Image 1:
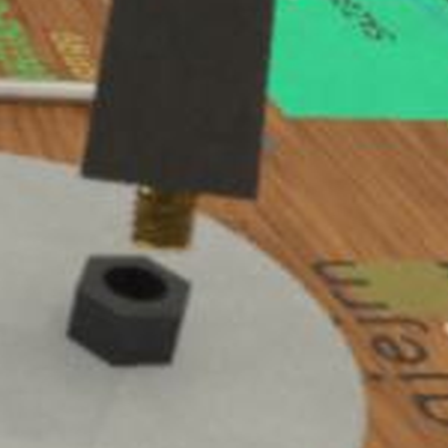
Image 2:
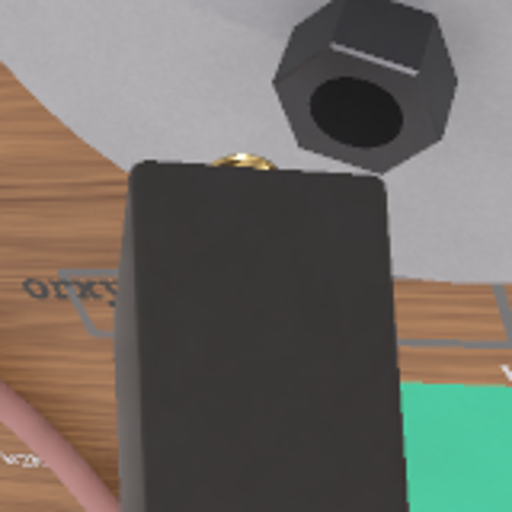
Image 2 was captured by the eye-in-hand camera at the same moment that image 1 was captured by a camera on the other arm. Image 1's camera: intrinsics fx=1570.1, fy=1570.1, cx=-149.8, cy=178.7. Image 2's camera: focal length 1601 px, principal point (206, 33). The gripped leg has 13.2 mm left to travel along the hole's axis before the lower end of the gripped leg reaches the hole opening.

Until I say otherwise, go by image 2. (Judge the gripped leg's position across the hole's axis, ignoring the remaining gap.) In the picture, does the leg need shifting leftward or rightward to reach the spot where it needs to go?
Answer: It needs shifting rightward.
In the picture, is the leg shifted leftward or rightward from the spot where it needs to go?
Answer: It's shifted leftward.
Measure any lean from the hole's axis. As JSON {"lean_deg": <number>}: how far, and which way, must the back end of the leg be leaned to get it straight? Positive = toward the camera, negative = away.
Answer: {"lean_deg": -7}
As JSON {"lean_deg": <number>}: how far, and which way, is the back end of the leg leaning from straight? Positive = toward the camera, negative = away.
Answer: {"lean_deg": 7}
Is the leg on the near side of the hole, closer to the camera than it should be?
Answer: No
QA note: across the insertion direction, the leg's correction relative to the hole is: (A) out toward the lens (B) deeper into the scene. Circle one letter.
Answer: A
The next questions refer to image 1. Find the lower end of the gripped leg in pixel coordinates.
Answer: (160, 245)
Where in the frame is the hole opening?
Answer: (135, 283)
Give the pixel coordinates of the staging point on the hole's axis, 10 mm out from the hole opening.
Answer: (147, 230)
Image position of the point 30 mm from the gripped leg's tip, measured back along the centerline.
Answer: (186, 49)
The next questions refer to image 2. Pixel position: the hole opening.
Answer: (355, 113)
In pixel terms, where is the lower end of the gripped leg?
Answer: (240, 185)
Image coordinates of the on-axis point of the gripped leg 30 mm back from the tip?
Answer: (253, 408)
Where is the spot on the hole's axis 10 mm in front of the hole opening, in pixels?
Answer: (335, 175)
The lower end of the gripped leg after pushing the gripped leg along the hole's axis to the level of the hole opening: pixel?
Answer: (272, 103)
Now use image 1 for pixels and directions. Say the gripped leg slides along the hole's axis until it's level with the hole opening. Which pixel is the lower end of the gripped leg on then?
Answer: (142, 317)
